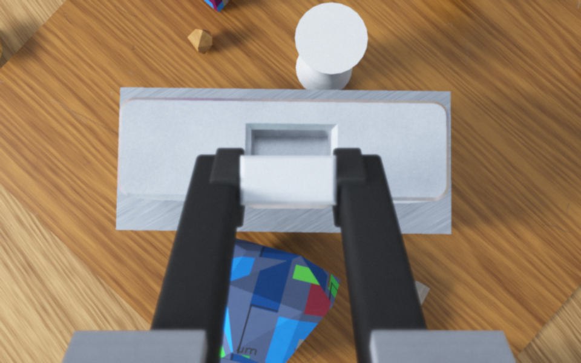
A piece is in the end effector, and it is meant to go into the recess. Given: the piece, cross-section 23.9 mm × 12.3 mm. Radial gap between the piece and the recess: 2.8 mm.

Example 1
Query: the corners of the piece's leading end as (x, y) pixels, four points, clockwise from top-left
[258, 176], [321, 176], [321, 206], [258, 206]
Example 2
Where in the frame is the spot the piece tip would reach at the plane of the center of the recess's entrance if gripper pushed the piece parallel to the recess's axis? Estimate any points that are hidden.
[289, 191]
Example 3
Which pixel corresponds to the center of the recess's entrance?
[291, 153]
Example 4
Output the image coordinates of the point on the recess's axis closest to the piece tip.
[291, 151]
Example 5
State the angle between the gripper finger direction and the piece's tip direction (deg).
38
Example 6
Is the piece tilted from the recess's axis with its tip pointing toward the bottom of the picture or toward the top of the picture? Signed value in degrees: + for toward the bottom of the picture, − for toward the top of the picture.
1
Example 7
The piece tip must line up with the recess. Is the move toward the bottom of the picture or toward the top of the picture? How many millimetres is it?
14 mm up
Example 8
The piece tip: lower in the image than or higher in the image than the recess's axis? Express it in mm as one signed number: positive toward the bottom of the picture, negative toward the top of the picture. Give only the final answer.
14
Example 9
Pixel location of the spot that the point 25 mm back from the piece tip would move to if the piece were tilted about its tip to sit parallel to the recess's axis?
[290, 187]
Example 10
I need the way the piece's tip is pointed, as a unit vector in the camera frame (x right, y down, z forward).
[0.01, 0.07, 1.00]
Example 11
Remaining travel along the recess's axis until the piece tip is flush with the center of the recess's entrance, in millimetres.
Hard to tell when looking along the axis: about 0 to 21 mm. A look from the side would help.
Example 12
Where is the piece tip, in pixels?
[289, 191]
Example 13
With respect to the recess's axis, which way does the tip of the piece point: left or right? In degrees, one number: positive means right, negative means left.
1
